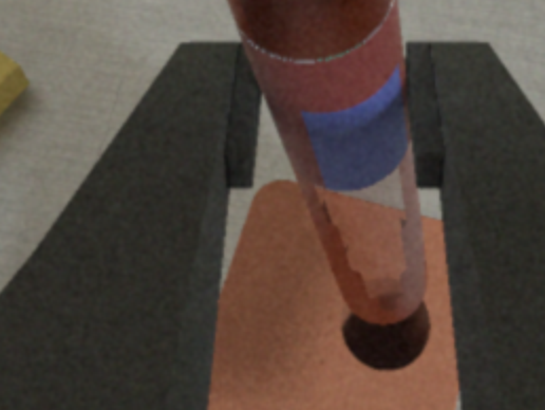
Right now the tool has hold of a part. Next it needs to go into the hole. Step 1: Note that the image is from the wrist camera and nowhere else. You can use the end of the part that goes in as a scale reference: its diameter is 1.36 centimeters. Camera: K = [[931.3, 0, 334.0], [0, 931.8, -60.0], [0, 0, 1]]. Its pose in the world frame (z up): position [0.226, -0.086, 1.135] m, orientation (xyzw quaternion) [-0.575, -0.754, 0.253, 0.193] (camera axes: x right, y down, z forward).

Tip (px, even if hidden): [383, 278]
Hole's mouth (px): [385, 323]
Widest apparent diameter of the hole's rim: 94 px
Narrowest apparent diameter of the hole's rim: 89 px
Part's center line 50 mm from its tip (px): [350, 146]
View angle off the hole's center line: 15°
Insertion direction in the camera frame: [0.00, 0.60, 0.80]
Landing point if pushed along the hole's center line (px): [377, 320]
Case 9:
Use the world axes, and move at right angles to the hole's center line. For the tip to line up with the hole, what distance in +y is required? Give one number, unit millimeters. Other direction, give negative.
1
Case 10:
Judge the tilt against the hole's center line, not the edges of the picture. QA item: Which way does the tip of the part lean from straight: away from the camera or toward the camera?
The tip leans 2° away from the camera.
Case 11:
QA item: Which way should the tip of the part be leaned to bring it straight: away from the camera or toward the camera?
The tip should be leaned 2° toward the camera.
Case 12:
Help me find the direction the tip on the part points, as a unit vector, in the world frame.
[-0.05, 0.10, -0.99]
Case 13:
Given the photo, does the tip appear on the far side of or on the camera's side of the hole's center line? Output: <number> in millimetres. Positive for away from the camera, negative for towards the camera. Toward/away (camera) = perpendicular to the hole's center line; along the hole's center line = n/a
0
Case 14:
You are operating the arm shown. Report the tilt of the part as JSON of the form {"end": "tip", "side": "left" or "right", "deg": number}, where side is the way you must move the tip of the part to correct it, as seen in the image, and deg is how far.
{"end": "tip", "side": "left", "deg": 6}
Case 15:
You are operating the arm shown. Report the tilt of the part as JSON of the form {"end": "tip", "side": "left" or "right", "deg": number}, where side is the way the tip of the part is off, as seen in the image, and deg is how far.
{"end": "tip", "side": "right", "deg": 6}
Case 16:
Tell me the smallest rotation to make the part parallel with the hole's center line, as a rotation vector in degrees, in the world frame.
[-6, -3, 0]
